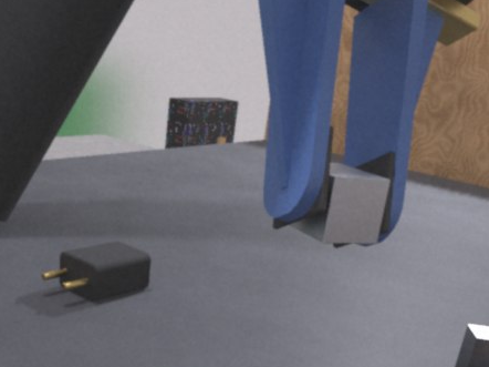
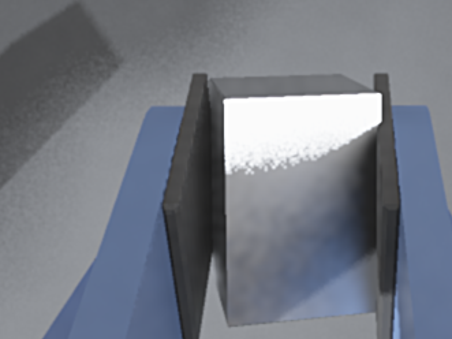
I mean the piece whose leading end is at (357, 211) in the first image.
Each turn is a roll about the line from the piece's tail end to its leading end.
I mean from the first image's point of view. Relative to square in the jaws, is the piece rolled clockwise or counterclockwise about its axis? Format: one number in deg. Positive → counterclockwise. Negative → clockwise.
14
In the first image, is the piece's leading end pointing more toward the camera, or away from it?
Toward
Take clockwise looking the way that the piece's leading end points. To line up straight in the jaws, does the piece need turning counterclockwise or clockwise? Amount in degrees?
14° counterclockwise
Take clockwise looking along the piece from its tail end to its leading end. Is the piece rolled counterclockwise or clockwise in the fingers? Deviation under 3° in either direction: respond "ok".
Clockwise
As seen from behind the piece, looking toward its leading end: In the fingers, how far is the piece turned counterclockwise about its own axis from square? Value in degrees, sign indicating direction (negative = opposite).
-14
